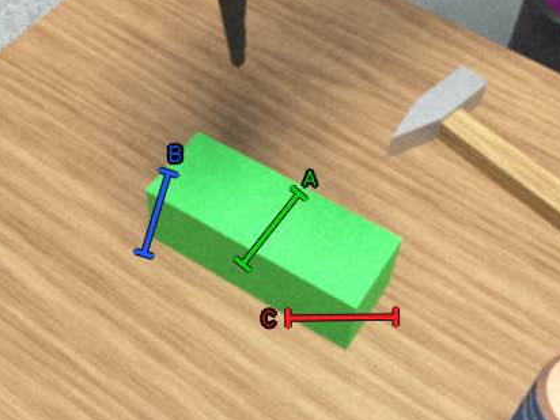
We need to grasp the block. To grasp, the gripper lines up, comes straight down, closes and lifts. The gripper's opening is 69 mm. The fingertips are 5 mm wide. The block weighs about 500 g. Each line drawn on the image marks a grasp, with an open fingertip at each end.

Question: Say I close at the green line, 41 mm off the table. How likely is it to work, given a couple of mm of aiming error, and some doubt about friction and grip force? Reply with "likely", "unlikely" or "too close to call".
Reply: likely
